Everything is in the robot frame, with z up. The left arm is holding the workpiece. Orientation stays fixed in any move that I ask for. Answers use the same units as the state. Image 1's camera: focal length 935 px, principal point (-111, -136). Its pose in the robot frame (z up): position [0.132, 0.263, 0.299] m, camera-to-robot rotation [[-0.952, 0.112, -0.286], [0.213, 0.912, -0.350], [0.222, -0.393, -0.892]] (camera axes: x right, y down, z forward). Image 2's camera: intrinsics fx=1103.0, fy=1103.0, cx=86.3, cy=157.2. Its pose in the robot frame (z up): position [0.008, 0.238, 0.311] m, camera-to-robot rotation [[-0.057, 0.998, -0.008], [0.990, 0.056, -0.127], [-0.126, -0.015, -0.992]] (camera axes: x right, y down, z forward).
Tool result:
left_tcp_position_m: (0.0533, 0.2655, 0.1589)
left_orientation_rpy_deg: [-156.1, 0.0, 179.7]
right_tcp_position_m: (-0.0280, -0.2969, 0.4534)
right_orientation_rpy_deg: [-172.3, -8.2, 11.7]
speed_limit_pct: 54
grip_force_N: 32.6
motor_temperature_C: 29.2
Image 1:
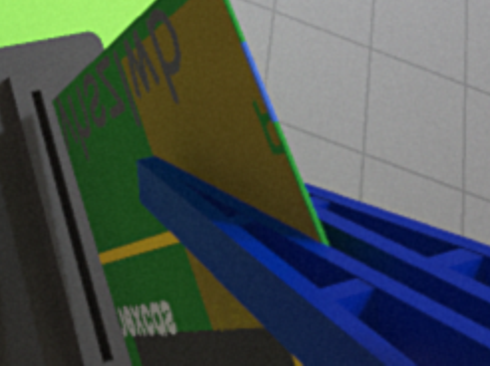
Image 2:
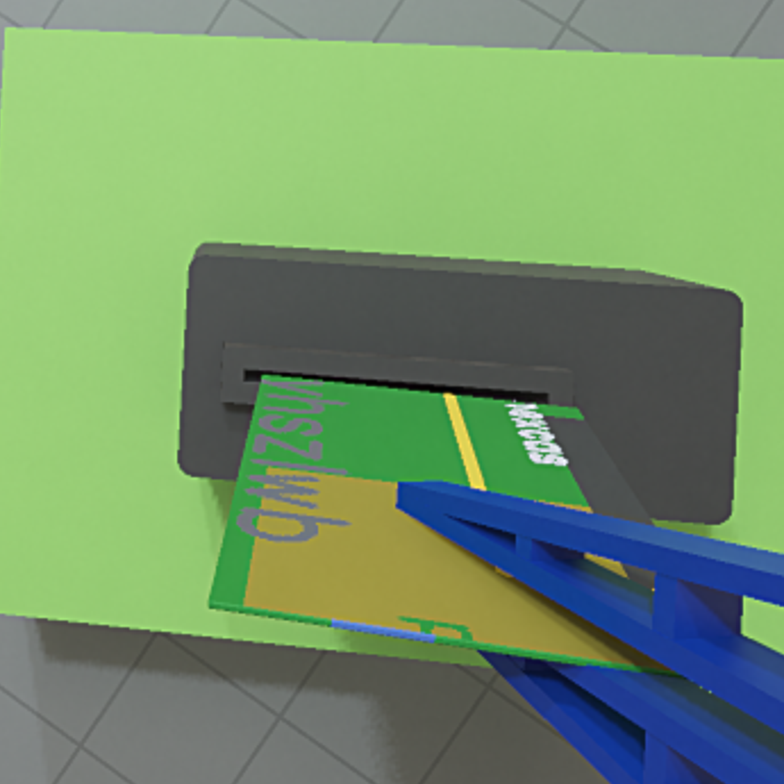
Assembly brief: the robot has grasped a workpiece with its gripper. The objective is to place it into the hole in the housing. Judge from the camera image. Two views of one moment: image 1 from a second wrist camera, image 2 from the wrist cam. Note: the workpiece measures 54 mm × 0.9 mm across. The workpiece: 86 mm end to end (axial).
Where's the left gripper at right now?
(0.0533, 0.2655, 0.1589)
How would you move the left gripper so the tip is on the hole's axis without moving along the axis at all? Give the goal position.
(0.0541, 0.2630, 0.1589)
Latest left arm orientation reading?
[-156.1, 0.0, 179.7]
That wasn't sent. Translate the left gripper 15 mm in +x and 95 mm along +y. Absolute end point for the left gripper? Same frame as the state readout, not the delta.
(0.0683, 0.3605, 0.1589)
